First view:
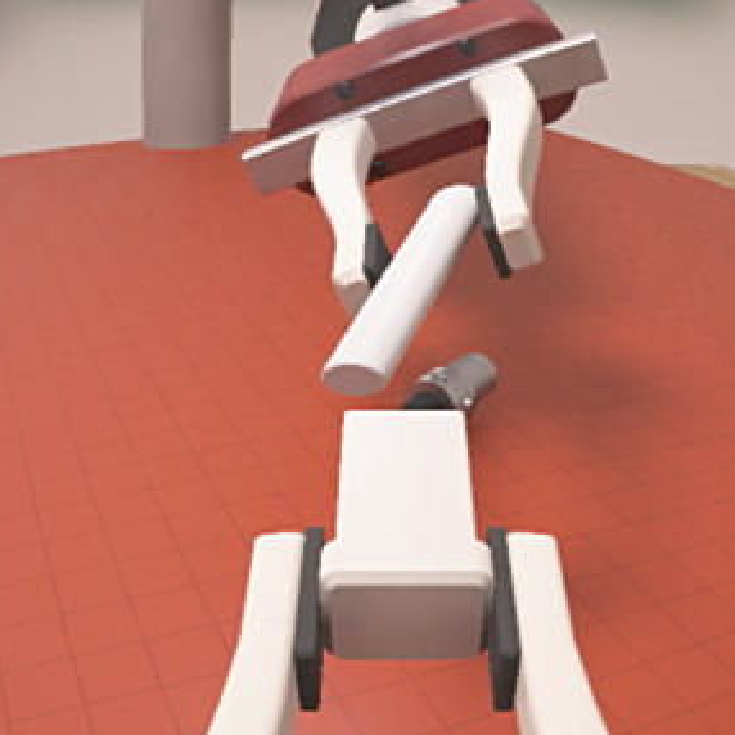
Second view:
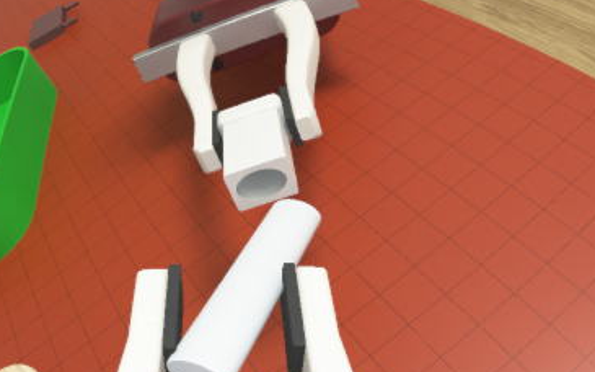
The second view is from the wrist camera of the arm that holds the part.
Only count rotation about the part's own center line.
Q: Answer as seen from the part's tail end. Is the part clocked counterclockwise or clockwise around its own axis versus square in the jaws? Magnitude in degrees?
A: clockwise, 1°
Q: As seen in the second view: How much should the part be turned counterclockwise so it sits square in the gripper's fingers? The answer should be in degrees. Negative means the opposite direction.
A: 1
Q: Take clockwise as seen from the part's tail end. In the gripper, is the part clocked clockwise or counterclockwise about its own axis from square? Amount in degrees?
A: clockwise, 1°
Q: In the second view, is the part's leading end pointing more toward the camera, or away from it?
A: away
